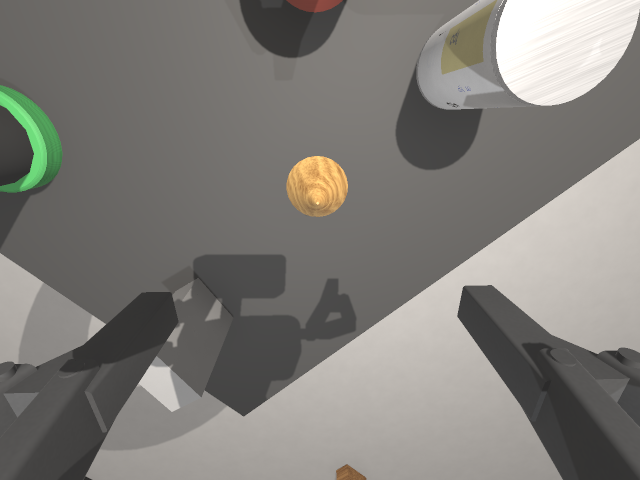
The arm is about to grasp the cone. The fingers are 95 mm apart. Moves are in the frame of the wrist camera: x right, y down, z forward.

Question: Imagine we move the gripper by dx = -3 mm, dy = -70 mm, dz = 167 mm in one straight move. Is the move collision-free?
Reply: Yes.

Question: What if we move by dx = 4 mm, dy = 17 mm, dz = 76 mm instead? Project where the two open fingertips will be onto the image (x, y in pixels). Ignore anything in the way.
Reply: [245, 307] and [406, 303]

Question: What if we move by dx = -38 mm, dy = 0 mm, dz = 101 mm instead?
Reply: [191, 273] and [332, 270]

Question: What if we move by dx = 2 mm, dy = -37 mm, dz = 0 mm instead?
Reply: [179, 196] and [464, 191]

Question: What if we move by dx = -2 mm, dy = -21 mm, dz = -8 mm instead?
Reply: [156, 244] and [465, 238]

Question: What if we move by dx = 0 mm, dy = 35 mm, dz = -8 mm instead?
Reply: [161, 430] and [472, 422]

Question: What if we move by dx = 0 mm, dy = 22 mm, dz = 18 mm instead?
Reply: [196, 352] and [437, 347]
